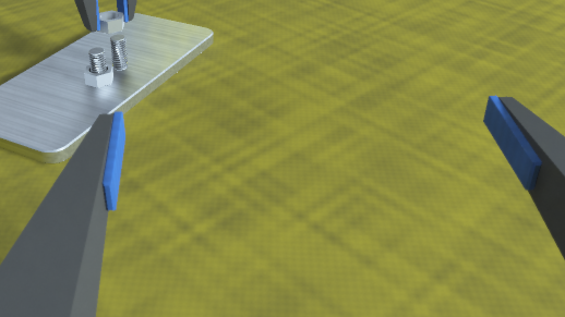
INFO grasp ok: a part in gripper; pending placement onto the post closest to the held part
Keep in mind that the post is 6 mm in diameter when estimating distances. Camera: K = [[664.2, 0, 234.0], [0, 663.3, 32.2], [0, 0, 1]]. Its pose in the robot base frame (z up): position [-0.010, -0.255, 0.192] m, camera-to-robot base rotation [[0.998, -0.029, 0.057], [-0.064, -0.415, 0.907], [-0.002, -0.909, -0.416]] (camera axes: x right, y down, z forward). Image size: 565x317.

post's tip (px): [117, 37]
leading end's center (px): [110, 28]
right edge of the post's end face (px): [125, 36]
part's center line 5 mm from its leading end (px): [109, 16]
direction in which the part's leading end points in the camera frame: [0.00, 0.91, 0.42]
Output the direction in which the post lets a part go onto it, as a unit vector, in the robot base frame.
[0.00, 0.00, -1.00]
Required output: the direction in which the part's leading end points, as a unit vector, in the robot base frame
[0.00, 0.00, -1.00]
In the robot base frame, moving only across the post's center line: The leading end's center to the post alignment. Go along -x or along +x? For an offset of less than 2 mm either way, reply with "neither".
+x
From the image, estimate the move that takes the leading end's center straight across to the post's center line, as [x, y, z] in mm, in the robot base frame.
[2.5, -1.1, 0.0]
